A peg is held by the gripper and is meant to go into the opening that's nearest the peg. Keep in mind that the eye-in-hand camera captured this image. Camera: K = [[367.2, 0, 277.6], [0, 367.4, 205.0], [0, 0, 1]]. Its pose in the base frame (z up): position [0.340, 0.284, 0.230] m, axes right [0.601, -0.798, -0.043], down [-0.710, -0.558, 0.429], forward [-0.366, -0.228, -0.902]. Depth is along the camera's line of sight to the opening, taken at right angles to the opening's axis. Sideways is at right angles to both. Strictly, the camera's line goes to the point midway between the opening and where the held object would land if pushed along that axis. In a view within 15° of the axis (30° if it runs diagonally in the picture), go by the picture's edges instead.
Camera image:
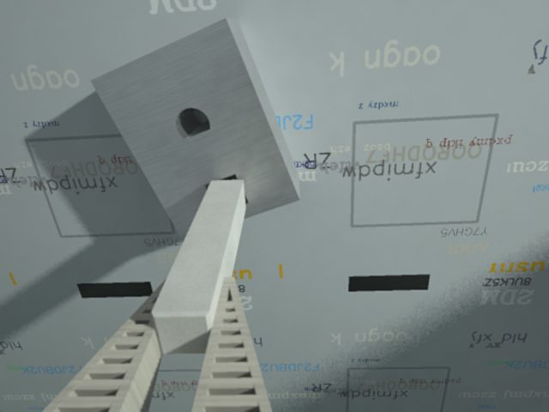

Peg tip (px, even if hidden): [229, 193]
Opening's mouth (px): [227, 194]
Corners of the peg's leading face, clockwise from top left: [213, 181], [241, 180], [244, 205], [217, 206]
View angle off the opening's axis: 26°
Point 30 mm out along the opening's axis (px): [216, 220]
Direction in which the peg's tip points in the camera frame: [0.02, -0.45, 0.89]
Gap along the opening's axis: 0.5 mm
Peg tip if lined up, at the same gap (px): [226, 194]
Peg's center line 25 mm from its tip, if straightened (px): [220, 215]
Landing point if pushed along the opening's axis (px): [229, 193]

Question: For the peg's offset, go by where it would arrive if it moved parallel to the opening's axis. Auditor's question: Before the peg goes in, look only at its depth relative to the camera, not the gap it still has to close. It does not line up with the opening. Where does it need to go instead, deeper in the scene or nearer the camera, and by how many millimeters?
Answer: Deeper in the scene, 1.0 mm

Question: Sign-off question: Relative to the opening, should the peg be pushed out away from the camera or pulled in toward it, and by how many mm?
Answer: Out away from the camera, 1.0 mm

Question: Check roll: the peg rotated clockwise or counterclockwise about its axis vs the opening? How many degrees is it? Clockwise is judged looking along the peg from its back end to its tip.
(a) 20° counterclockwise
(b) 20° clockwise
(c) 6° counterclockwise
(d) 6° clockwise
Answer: b

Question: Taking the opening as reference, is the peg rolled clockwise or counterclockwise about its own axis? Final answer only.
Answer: Clockwise

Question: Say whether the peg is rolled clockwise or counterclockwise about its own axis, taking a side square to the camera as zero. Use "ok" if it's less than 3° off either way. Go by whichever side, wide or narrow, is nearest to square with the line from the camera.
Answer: Counterclockwise

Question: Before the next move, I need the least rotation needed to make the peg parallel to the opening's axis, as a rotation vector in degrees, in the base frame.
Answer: [-2, 0, 0]

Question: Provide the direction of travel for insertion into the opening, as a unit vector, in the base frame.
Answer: [0.00, 0.00, -1.00]

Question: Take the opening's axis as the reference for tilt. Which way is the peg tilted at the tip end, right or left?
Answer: Left

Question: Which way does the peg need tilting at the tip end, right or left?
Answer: Right

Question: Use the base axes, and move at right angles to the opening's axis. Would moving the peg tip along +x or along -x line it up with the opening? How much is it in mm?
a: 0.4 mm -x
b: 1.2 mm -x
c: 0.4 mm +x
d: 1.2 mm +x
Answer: b

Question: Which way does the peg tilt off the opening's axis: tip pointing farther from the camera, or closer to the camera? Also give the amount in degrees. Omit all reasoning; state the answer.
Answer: 1° closer
